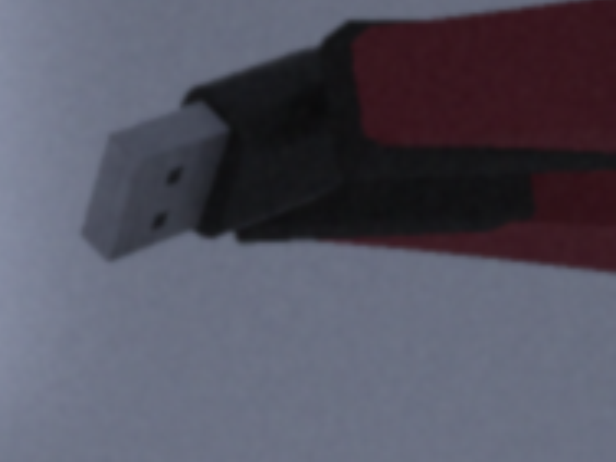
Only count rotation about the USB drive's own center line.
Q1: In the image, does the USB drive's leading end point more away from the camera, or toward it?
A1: toward
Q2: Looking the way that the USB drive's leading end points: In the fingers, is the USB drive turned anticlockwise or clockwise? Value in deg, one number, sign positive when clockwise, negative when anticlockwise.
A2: 31
